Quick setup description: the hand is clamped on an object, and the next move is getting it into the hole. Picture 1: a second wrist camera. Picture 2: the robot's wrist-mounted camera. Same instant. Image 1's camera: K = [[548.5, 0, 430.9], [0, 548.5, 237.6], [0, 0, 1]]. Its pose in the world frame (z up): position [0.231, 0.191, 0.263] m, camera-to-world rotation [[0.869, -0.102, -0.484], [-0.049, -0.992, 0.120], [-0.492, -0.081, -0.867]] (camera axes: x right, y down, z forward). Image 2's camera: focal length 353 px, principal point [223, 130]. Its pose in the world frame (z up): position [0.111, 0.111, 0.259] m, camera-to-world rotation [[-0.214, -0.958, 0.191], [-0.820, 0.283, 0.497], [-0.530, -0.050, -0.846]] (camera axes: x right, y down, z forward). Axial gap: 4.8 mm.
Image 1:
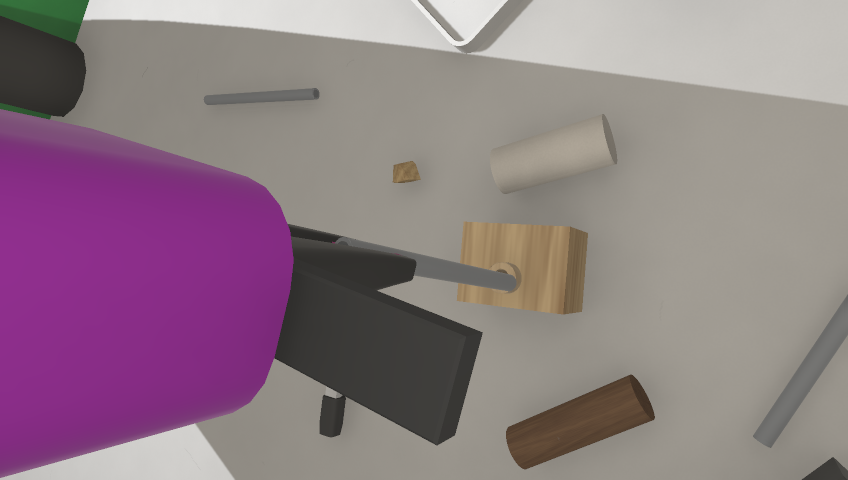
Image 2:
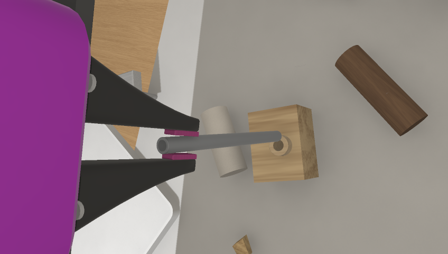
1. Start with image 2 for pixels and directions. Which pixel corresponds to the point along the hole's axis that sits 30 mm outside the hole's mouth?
[258, 144]
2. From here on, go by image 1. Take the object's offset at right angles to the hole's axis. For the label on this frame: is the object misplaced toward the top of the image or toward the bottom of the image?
Bottom
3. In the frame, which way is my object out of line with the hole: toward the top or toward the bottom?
bottom
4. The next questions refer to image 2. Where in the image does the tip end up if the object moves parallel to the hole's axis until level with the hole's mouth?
[279, 136]
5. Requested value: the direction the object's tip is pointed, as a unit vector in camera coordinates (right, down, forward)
[0.58, -0.03, 0.81]
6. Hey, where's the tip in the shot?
[276, 136]
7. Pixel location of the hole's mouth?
[278, 145]
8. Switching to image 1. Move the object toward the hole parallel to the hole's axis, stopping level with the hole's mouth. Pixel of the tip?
[512, 282]
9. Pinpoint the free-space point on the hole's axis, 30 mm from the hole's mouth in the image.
[471, 276]
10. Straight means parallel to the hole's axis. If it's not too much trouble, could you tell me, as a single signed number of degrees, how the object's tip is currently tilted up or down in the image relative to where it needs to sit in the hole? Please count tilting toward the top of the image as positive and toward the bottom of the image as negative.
-4°
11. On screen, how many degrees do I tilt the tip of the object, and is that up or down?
4°, up
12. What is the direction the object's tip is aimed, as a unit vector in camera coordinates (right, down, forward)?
[0.54, 0.15, 0.83]
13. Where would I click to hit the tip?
[508, 282]
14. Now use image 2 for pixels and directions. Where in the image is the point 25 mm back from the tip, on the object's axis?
[257, 137]
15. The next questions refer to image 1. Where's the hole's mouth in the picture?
[500, 277]
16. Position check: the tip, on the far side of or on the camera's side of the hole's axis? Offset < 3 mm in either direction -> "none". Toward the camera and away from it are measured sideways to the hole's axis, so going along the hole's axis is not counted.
Camera's side
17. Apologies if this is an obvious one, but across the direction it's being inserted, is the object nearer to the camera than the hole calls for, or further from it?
nearer
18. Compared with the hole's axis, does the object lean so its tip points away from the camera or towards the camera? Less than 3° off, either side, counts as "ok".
Towards
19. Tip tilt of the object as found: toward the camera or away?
As found, the tip is tilted 4° toward the camera.
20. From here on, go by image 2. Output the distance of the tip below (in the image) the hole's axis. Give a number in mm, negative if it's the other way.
-6.1
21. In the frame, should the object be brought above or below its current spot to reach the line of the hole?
Below
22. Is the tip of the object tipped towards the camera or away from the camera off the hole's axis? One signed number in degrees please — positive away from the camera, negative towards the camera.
-3
